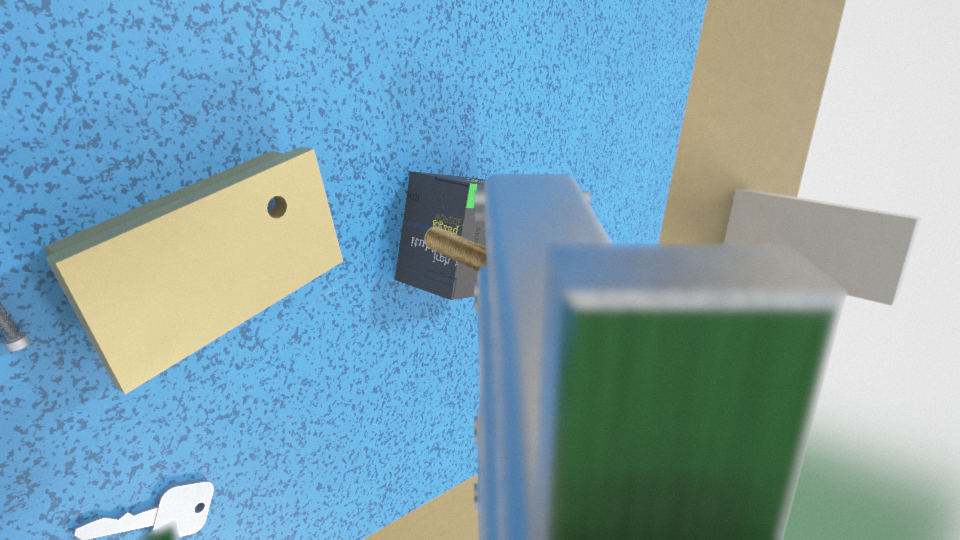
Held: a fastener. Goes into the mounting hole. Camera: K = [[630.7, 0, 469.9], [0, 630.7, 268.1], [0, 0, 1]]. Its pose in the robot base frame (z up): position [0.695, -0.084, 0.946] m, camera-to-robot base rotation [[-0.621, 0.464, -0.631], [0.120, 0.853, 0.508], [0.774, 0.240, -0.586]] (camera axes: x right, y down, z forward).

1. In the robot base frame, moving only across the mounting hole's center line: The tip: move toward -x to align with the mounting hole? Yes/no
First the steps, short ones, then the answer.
Move toward the bottom of the picture ≈ 4.4 mm, along [0.61, 0.79, 0.00]
Move away from the viewer ≈ -0.3 mm, along [-0.79, 0.61, 0.00]
x: 4.4 × 0.61 + -0.3 × -0.79 = 2.9 mm
Answer: No
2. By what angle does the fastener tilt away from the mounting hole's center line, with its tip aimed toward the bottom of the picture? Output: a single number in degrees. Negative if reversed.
-5
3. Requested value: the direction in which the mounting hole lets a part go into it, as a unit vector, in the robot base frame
[0.00, 0.00, -1.00]
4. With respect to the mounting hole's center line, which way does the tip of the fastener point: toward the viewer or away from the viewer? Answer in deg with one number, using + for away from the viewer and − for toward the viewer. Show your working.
Tip at (433, 237)
20 mm back along its center line: (480, 258)
If it were straight, that would be at (494, 254)
The difference has a component of 10.4 px toward the viewer
At about 2.39 px/mm, that's 10.4 / 2.39 = 4.4 mm
Its rear end leans asin(4.4 / 20) = 13° that way, so its tip points away from the viewer
Answer: 13
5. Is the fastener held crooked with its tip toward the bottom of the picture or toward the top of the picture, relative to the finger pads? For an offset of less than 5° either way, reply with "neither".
neither
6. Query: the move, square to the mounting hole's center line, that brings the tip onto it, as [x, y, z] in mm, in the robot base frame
[2.9, 3.3, 0.0]
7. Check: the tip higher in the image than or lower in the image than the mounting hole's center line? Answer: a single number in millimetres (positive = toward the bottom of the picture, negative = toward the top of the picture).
-4.4
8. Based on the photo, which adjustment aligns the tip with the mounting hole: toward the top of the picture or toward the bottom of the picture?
Down
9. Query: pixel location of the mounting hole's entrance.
(277, 207)
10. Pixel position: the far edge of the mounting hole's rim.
(286, 209)
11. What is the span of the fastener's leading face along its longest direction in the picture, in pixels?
22 px
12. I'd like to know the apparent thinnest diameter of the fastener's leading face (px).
18 px
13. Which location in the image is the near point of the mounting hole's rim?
(267, 204)
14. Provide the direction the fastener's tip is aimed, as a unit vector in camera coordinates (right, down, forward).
[-0.60, -0.29, 0.74]
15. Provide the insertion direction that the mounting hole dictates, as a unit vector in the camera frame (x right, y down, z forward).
[-0.77, -0.24, 0.59]
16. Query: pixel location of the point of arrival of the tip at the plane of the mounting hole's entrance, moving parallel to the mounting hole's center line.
(281, 194)
